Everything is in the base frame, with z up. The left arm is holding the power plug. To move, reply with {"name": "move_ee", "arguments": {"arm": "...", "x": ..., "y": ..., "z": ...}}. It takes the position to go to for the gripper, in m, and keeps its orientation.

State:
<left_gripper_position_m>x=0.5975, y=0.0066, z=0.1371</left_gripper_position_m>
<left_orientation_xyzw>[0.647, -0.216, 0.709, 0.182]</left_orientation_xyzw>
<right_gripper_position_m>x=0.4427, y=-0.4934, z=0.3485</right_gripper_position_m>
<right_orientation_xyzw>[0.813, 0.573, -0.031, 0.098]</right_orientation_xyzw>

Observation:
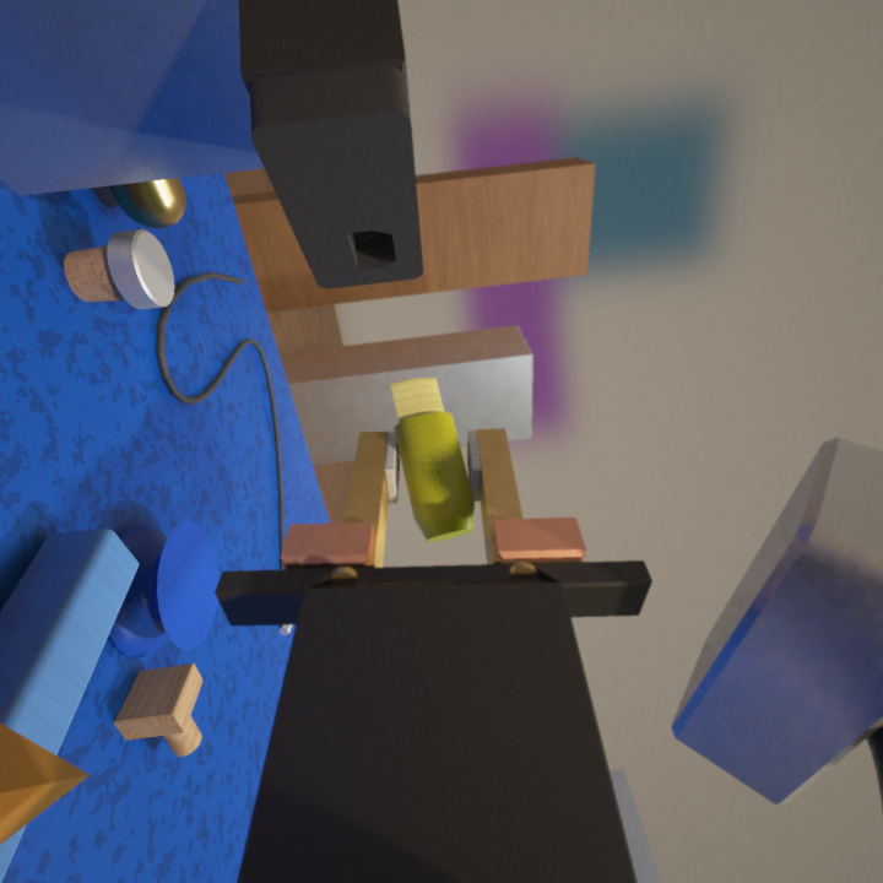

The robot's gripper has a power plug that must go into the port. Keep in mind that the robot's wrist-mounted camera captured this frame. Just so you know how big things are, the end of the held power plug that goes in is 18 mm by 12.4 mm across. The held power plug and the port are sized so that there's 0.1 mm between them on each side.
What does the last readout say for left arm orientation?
[0.647, -0.216, 0.709, 0.182]
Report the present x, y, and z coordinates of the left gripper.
x=0.5975, y=0.0066, z=0.1371
